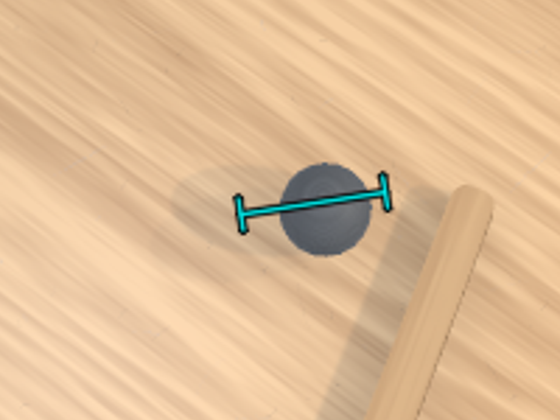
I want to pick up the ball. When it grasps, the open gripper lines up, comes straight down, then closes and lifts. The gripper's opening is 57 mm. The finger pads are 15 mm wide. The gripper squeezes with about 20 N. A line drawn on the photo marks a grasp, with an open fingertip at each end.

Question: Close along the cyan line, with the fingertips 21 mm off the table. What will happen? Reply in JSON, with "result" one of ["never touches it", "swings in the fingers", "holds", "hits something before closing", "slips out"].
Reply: {"result": "holds"}
